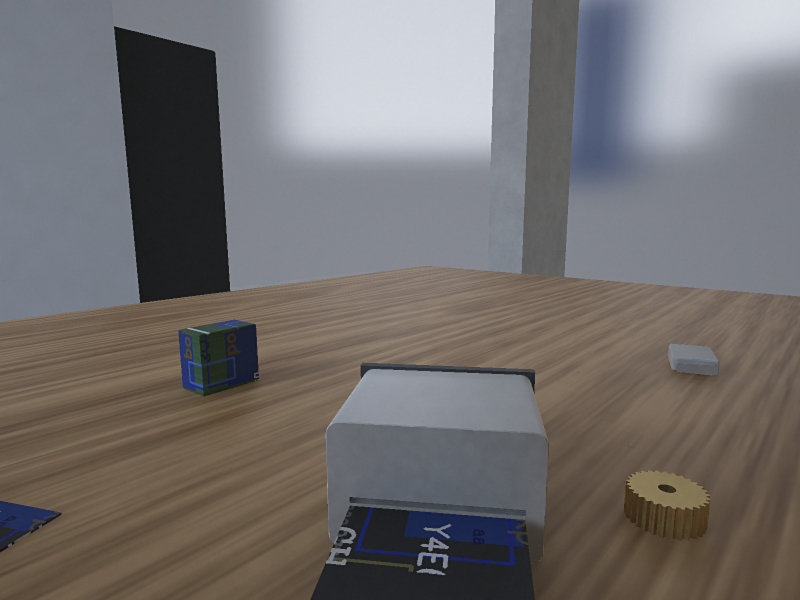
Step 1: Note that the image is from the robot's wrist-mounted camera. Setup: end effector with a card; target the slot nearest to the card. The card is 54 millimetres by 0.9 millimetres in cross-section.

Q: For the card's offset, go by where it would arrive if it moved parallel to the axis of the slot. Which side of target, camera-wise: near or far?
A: Far.
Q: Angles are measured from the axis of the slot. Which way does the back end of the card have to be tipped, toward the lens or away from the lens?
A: Toward the lens
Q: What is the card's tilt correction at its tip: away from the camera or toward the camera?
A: The tip needs 3° away from the camera.
